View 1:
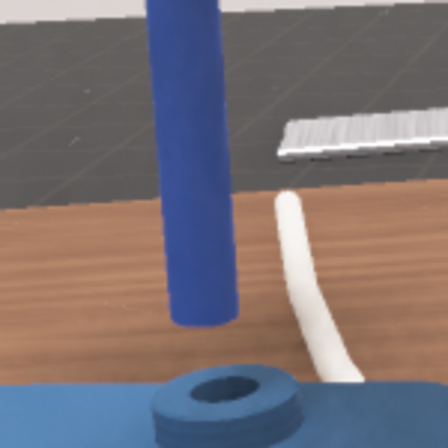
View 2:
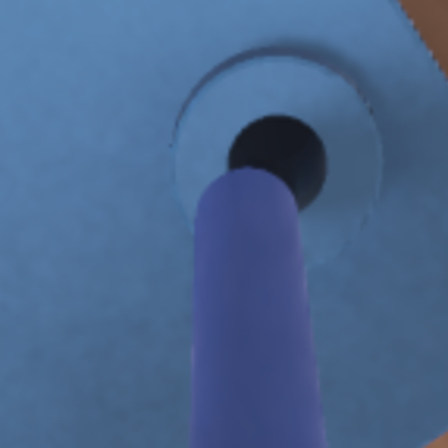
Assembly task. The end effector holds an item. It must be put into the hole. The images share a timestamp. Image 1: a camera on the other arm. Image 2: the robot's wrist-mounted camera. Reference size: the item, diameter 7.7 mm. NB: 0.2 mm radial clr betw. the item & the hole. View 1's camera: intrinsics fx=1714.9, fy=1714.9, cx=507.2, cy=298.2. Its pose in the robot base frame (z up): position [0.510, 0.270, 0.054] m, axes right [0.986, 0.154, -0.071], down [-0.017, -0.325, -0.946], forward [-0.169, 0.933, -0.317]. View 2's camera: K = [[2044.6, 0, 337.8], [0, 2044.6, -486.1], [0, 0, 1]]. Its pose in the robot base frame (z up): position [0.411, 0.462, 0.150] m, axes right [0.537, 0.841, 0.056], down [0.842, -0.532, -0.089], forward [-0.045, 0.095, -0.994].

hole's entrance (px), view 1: [224, 389]
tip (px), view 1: [204, 314]
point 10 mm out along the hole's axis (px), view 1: [213, 307]
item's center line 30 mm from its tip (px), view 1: [185, 50]
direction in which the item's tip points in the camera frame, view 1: [0.00, 0.93, 0.37]
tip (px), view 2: [246, 219]
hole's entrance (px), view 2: [277, 165]
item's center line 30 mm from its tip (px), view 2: [255, 392]
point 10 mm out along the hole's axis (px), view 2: [280, 196]
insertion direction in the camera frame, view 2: [-0.06, 0.09, 0.99]
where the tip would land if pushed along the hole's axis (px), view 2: [245, 187]
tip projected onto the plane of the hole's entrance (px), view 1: [216, 399]
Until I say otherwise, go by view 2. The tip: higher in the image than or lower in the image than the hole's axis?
lower
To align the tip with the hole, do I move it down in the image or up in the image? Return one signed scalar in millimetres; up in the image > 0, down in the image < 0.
1.6
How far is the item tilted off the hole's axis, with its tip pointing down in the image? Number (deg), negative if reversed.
-5
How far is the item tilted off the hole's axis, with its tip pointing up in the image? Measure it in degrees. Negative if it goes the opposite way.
5
